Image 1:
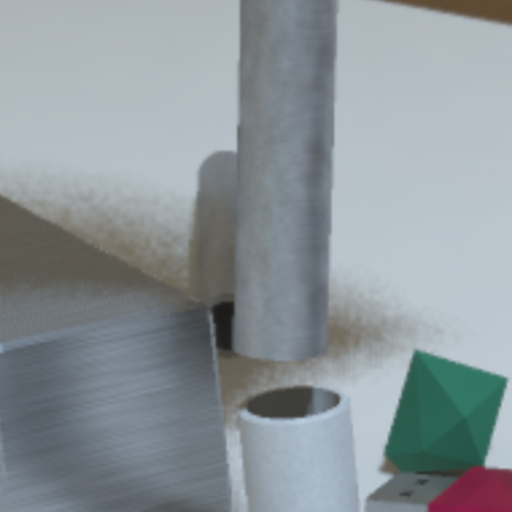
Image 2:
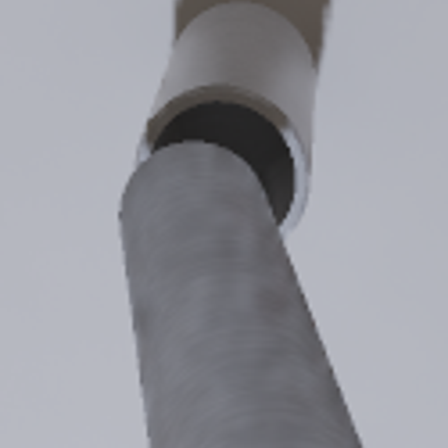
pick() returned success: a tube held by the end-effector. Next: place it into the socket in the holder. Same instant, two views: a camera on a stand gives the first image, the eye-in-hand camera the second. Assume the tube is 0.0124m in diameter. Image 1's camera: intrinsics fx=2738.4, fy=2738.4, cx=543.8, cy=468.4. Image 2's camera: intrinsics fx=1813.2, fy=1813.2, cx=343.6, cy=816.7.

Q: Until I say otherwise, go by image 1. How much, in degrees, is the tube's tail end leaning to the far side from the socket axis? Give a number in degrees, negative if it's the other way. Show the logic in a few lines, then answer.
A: If it were straight, the tube would be seen about 72° from end-on
It's seen about 77° from end-on
Its tail end leans 77 - 72 = 5° to the far side, so its leading end points to the near side
So: 5
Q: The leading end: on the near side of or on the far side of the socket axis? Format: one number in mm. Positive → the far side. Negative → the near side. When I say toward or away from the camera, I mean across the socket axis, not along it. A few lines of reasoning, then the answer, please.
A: Image 1: leading end at (280, 349), socket at (293, 402)
Image 2: leading end at (194, 219), socket at (222, 178)
Let g be the gap along the axis, d the offset away from image 1's camera, and s the offset to the right in image 1
s ≈ -1.1 mm
In image 1 it looks 7.2 mm out along the axis: 0.95 g + 0.32 d = 7.2
In image 2 it looks 3.6 mm out along the axis: 0.26 g - 0.93 d + 0.27 s = 3.6
Solving: g = 8.2 mm, d = -1.9 mm
So: -1.9
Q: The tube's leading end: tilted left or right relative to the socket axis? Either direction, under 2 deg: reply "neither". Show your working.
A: Leading end at (280, 349)
30 mm back along its center line: (286, 124)
If it were straight, that would be at (258, 128)
The difference has a component of 27.9 px right
At about 7.78 px/mm, that's 27.9 / 7.78 = 3.6 mm
Its tail end leans asin(3.6 / 30) = 7° that way, so its leading end points left
So: left
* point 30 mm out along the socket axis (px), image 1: (272, 185)
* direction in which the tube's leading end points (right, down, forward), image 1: [-0.05, 0.96, 0.27]
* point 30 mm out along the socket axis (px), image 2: (199, 290)
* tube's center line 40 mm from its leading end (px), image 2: (239, 394)
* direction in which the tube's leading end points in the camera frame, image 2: [-0.14, -0.55, 0.82]
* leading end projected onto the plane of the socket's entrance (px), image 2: (200, 191)
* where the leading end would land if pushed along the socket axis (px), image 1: (285, 408)
